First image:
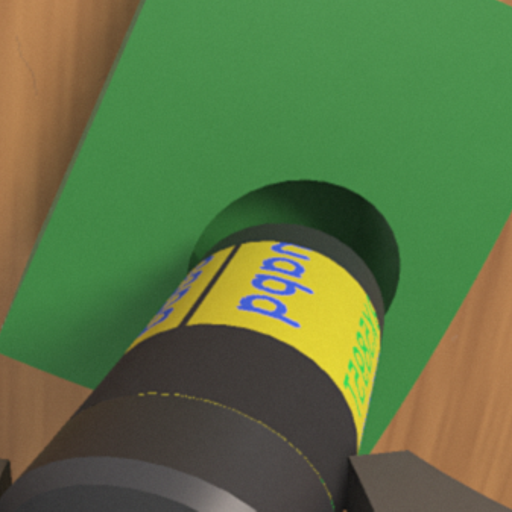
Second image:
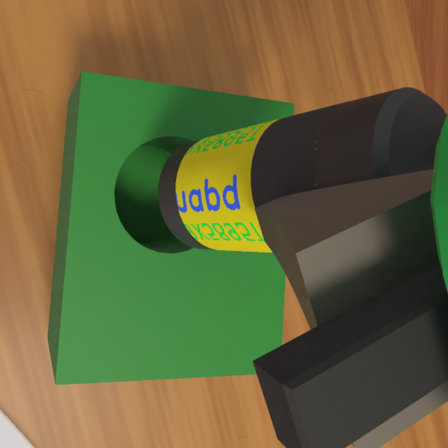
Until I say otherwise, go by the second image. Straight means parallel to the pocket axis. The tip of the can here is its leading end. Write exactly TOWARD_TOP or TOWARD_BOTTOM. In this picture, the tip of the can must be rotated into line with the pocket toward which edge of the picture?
TOWARD_TOP
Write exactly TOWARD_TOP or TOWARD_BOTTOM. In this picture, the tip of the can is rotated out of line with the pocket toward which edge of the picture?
TOWARD_BOTTOM
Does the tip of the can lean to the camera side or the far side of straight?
It leans to the camera side, by 17.7°.
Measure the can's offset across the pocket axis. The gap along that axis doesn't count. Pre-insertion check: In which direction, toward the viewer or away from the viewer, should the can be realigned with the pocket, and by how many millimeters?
Toward the viewer, 4.2 mm
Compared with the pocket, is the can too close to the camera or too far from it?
Too far
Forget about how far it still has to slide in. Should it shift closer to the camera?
Yes
